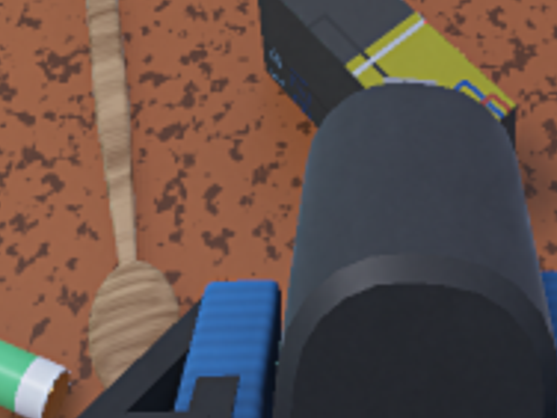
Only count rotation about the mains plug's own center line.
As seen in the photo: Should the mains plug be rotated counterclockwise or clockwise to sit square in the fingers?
Counterclockwise

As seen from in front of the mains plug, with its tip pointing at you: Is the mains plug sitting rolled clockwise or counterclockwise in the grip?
Counterclockwise

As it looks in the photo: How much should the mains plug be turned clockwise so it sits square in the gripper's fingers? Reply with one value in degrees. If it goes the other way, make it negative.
-6

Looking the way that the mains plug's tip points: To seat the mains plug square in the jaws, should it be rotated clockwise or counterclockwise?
Counterclockwise
